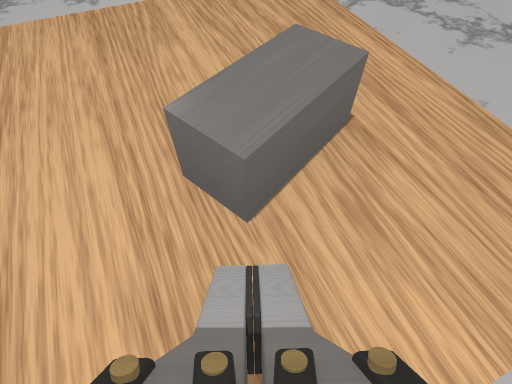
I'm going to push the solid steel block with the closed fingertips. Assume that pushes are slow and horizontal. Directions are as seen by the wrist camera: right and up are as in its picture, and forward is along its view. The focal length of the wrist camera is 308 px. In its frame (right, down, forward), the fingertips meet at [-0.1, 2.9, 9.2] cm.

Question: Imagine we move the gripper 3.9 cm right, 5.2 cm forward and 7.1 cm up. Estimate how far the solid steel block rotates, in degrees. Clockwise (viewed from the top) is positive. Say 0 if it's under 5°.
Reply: -8
